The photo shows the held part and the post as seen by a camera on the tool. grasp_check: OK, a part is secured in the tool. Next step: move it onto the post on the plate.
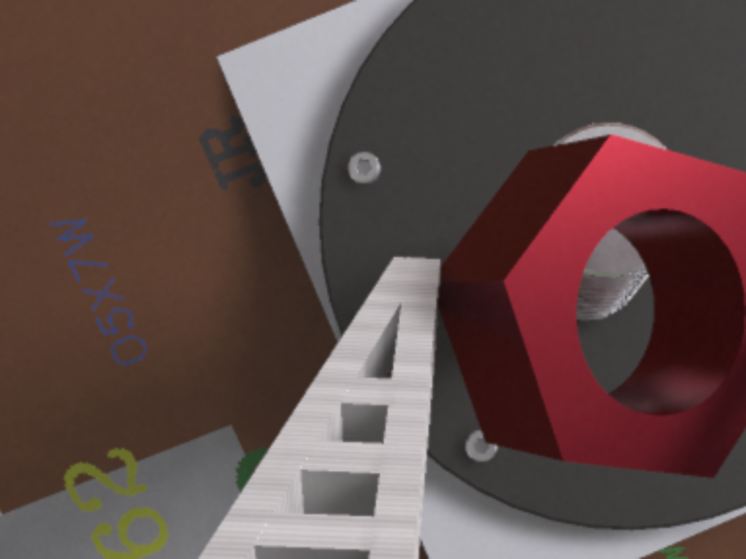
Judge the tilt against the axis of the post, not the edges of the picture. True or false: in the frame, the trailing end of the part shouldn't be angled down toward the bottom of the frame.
True

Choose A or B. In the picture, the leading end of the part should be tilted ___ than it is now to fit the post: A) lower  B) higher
A

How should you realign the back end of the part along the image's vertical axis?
Tilt it up

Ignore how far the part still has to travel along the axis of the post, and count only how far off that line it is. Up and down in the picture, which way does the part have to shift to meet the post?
Up

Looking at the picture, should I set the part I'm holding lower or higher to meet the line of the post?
higher

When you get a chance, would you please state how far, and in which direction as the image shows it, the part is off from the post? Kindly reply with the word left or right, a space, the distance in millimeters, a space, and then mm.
left 4.3 mm

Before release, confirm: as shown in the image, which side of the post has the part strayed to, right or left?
Left

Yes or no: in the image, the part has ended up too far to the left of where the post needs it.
Yes

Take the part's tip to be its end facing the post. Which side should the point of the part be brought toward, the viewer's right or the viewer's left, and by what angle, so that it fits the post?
The viewer's right, 30°

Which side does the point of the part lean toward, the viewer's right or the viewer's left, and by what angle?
The viewer's left, 30°

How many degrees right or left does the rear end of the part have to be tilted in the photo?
30° left.
